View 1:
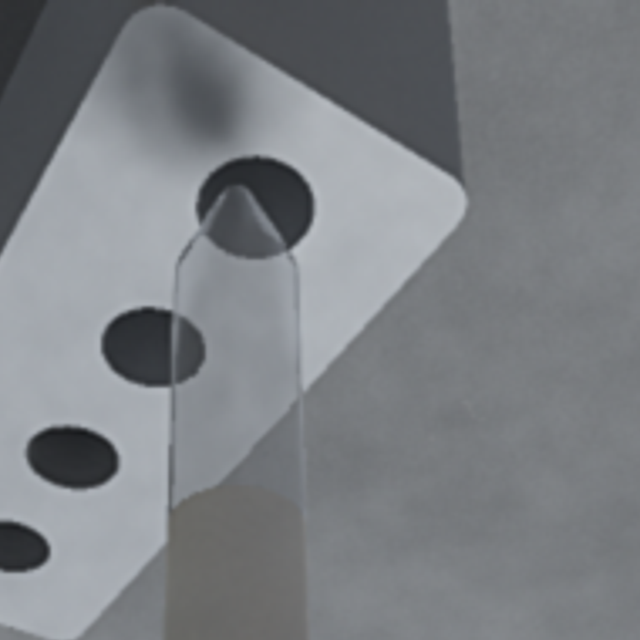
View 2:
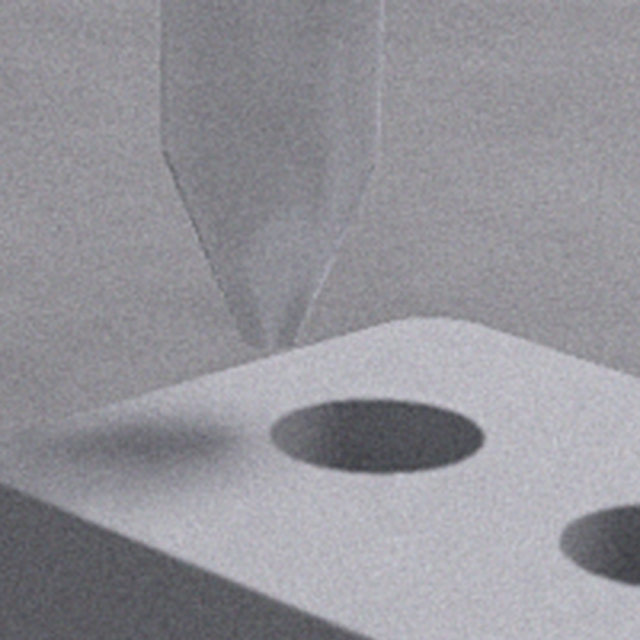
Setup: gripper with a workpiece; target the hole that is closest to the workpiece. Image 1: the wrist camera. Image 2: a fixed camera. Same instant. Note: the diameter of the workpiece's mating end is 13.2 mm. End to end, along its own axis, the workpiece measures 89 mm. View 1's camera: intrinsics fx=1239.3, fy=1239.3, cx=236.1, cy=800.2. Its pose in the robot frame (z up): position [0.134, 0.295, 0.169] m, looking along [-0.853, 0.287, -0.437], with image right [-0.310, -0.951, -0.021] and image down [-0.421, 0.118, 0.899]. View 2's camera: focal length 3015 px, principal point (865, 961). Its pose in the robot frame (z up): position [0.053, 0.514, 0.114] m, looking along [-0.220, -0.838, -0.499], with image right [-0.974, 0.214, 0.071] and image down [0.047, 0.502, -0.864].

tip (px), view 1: (236, 198)
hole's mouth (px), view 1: (255, 209)
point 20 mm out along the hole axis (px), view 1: (252, 336)
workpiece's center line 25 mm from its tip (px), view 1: (236, 375)
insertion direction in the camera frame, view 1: [0.02, -0.90, 0.44]
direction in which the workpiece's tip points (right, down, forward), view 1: [0.00, -0.91, 0.41]
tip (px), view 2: (268, 341)
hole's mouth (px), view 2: (377, 435)
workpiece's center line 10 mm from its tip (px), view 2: (269, 183)
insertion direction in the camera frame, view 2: [-0.07, 0.86, 0.50]
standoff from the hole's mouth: 6.3 mm
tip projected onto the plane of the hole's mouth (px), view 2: (270, 435)
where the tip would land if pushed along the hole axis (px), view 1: (237, 159)
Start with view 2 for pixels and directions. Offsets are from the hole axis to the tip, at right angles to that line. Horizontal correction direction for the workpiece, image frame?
right
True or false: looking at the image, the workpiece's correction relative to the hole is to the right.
True
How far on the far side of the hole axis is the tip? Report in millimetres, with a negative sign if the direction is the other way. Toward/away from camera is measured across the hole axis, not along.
-0.3
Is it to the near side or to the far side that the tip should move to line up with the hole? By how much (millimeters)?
0.3 mm to the far side
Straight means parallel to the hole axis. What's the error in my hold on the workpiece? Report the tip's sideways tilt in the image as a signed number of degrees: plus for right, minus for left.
-2.2°
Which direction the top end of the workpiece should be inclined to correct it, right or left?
It should be inclined to the left.
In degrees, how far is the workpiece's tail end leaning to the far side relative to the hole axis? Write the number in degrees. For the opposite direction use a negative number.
0.6
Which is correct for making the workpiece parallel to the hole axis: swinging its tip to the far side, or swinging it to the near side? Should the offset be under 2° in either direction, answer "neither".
neither
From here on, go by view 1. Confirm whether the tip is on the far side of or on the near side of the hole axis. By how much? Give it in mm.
6.4 mm to the near side
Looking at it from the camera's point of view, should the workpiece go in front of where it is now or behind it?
behind
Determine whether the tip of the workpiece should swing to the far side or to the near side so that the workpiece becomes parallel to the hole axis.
far side
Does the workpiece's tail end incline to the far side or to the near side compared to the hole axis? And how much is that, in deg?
1.9° to the far side
